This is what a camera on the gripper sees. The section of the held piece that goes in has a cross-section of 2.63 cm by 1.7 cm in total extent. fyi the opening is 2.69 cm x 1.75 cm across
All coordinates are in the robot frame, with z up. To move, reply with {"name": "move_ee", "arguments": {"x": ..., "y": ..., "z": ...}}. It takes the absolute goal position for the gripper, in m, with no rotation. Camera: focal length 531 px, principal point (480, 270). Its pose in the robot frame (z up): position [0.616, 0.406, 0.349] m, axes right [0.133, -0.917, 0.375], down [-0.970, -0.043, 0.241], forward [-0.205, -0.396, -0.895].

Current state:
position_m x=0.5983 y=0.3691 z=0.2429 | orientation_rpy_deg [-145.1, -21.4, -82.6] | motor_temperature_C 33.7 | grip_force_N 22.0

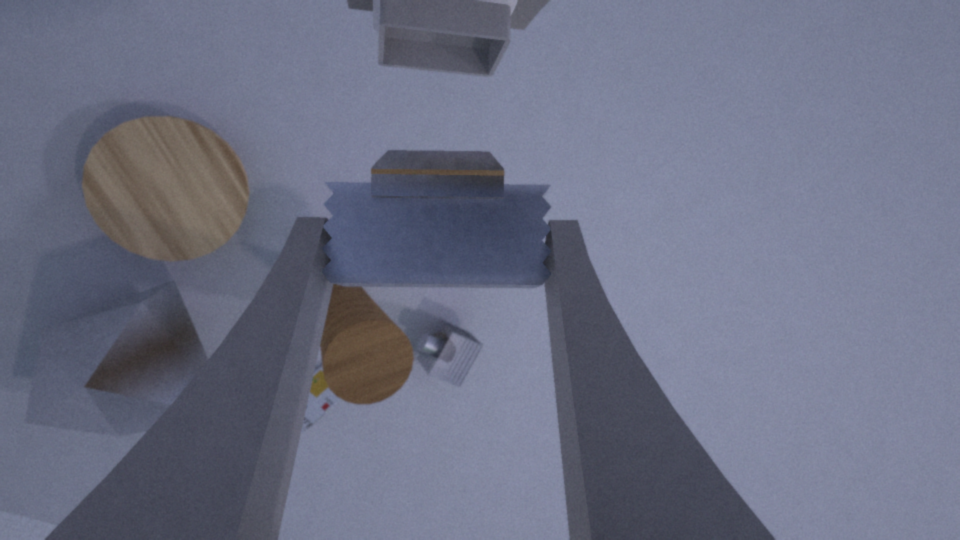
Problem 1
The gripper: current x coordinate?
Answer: 0.5983
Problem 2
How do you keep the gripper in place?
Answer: {"name": "move_ee", "arguments": {"x": 0.5983, "y": 0.3691, "z": 0.2429}}
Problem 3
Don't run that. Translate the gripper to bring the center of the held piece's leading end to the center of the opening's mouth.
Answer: {"name": "move_ee", "arguments": {"x": 0.6229, "y": 0.3663, "z": 0.2255}}
